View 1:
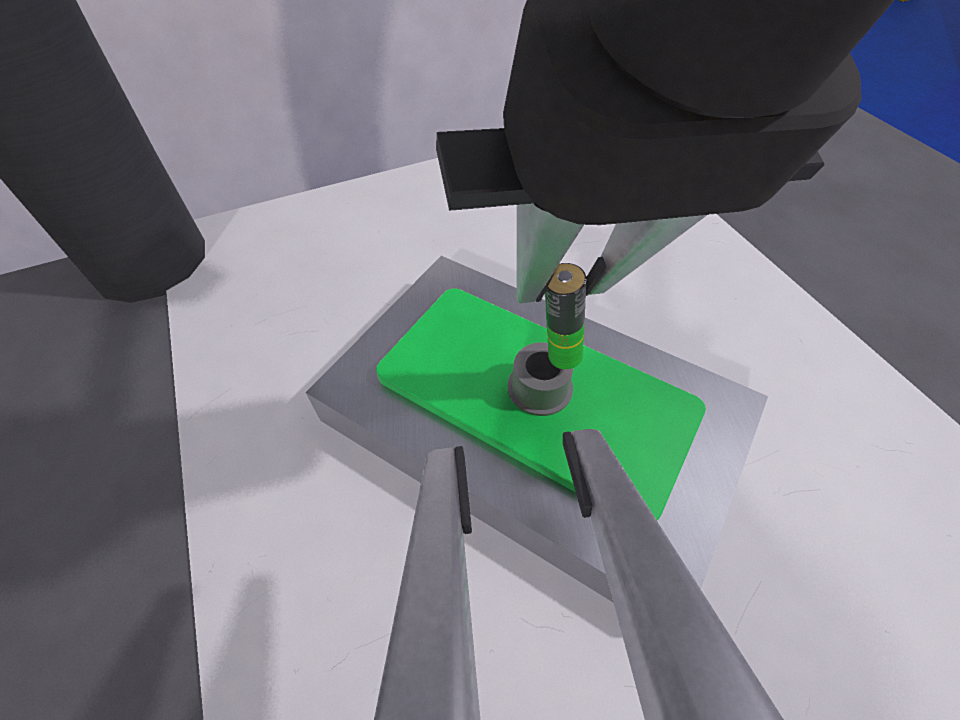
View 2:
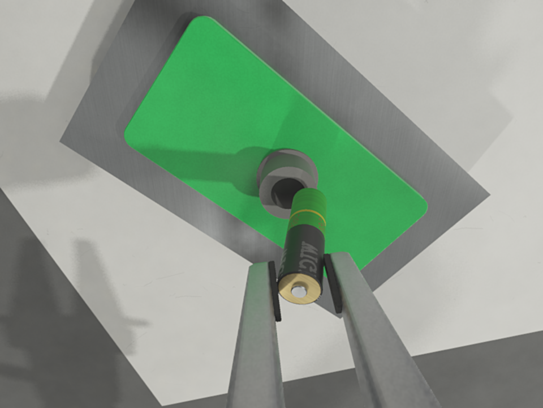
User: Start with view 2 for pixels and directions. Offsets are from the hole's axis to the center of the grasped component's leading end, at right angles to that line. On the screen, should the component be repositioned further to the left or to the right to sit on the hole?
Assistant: It should be repositioned further to the left.
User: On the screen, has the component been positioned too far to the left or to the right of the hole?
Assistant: It has been positioned too far to the right.
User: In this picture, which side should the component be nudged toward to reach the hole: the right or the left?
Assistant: It should be nudged toward the left.
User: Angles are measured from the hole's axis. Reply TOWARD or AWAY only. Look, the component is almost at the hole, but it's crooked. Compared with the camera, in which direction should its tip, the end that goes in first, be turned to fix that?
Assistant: AWAY
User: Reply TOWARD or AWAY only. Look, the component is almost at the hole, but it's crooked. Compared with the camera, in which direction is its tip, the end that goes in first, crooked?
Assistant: TOWARD
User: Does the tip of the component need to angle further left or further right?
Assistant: Further left
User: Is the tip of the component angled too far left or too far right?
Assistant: Too far right
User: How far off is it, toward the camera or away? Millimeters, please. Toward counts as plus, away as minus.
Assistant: -1.7 mm
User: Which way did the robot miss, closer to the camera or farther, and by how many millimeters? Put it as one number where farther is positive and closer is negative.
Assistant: +1.7 mm
